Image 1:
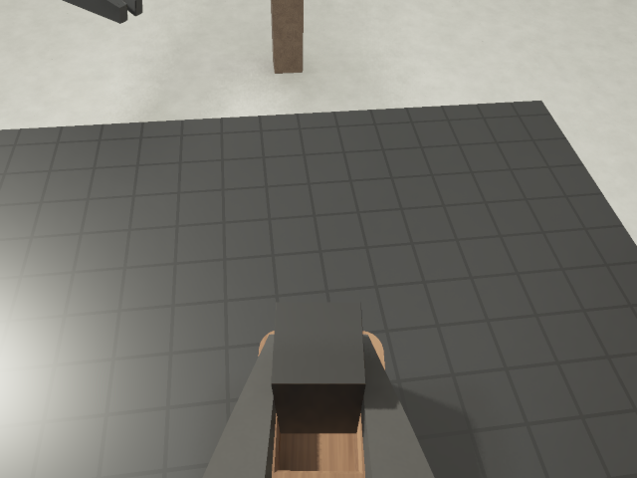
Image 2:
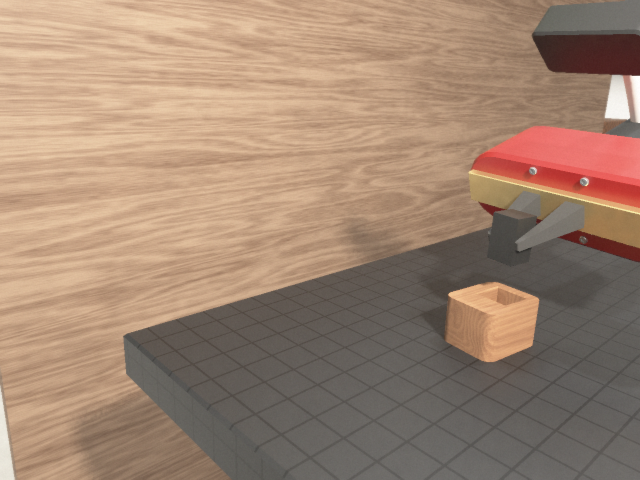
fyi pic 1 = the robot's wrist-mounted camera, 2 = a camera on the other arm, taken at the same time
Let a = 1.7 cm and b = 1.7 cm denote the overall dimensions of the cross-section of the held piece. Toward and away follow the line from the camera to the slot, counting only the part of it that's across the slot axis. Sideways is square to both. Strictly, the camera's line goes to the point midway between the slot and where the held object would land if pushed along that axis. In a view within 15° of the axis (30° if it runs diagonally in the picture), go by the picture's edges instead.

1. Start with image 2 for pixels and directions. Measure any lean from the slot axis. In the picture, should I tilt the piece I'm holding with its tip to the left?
No

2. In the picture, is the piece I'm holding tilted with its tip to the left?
Yes

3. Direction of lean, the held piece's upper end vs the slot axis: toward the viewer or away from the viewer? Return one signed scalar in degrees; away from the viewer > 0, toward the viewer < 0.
-1

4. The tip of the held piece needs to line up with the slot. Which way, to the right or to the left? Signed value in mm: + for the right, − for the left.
-0.8

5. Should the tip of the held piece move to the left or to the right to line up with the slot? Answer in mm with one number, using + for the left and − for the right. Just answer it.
0.8

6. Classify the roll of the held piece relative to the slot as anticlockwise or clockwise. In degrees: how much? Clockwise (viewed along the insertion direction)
0 degrees
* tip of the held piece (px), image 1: (318, 396)
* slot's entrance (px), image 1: (318, 428)
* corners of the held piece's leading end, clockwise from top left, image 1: (283, 362), (353, 362), (356, 433), (280, 433)
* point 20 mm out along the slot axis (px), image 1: (321, 401)
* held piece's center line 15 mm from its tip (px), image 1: (318, 369)
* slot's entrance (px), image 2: (501, 295)
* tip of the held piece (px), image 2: (507, 259)
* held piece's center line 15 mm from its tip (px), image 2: (511, 235)
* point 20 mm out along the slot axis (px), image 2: (505, 264)
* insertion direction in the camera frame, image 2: [-0.03, 0.96, 0.27]
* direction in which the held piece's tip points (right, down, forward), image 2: [-0.05, 0.95, 0.30]
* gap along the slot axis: 23.1 mm
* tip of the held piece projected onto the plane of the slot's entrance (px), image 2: (503, 295)
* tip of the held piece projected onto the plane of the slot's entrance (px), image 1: (315, 429)
